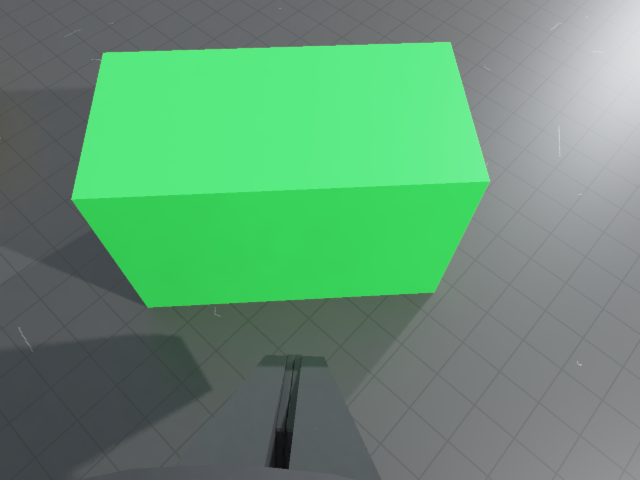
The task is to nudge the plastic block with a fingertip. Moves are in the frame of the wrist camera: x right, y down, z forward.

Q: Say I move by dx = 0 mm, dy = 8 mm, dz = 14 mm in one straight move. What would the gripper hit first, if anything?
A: Nothing

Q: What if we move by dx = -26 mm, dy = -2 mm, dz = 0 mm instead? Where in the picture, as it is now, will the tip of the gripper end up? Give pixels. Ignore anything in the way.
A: (197, 376)

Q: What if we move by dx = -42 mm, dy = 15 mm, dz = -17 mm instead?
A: (105, 468)

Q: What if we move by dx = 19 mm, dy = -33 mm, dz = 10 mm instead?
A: (363, 253)

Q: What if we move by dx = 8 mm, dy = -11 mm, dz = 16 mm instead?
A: (325, 330)

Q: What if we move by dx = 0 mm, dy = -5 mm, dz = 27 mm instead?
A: (298, 341)

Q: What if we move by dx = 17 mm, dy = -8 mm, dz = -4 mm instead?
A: (361, 354)

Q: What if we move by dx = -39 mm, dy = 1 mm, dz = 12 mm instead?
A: (160, 373)
